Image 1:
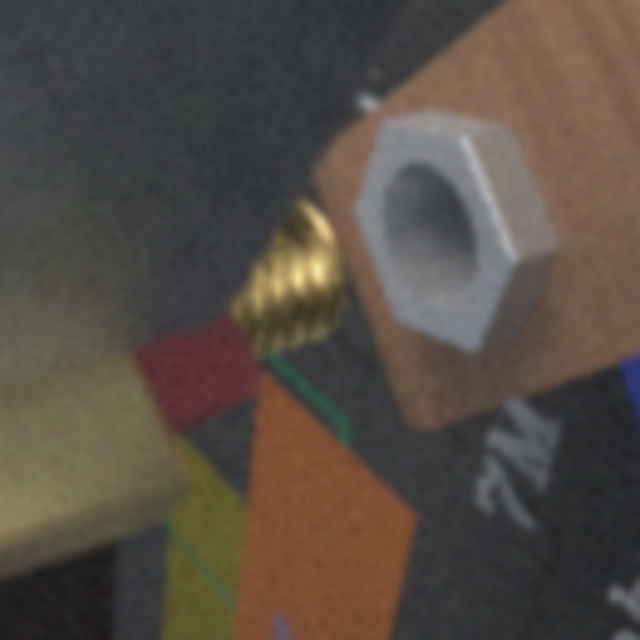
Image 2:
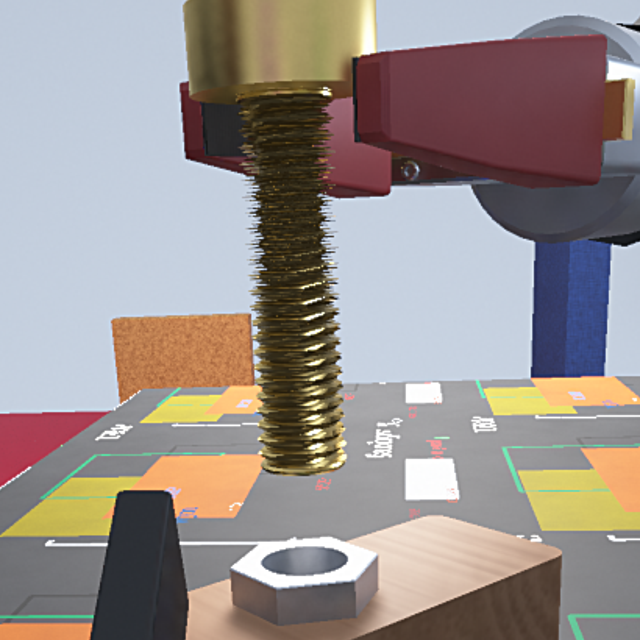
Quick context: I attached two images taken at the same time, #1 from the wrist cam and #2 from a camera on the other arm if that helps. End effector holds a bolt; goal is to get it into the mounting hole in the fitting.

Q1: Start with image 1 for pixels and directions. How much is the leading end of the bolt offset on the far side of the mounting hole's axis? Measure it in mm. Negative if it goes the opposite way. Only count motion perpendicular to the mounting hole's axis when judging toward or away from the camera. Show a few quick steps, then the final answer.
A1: Image 1: tip at (305, 265), mounting hole at (428, 235)
Image 2: tip at (303, 465), mounting hole at (304, 560)
Let g be the gap along the axis, d the offset away from image 1's camera, and s the offset downward in image 1
s ≈ -0.6 mm
In image 1 it looks 16.9 mm out along the axis: 0.78 g + 0.62 d = 16.9
In image 2 it looks 21.4 mm out along the axis: 0.94 g - 0.17 d - 0.3 s = 21.4
Solving: g = 22.4 mm, d = -0.9 mm
Final answer: -0.9
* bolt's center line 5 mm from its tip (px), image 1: (274, 273)
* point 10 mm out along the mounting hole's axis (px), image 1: (374, 250)
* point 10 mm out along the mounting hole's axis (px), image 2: (302, 519)
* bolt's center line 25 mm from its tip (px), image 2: (297, 355)
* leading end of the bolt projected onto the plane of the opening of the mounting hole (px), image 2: (307, 558)
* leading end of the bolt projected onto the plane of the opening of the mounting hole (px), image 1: (431, 230)
